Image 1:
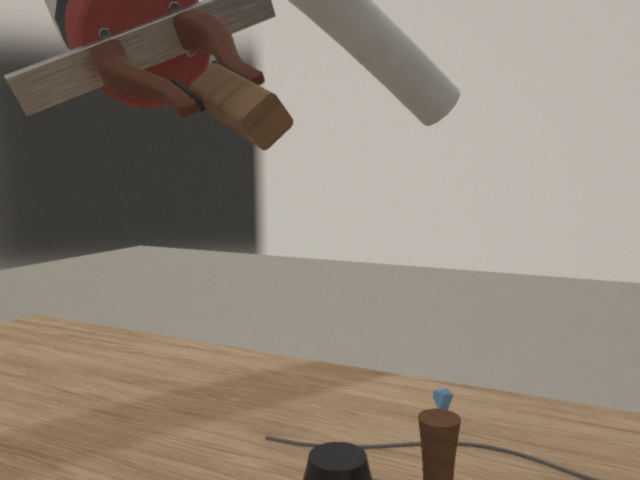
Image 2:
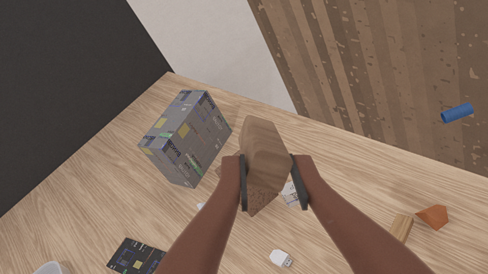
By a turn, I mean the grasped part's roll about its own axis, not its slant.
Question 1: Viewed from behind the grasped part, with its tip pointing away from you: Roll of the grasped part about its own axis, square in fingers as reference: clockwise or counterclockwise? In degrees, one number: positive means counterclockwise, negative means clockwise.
-19

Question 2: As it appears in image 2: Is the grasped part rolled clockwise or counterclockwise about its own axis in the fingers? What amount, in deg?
19° clockwise

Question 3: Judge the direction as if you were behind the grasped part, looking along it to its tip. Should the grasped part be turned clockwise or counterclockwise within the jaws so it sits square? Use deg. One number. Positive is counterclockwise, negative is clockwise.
19

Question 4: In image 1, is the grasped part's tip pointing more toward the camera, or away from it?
Toward

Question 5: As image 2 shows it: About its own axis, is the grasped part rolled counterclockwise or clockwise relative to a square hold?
Clockwise
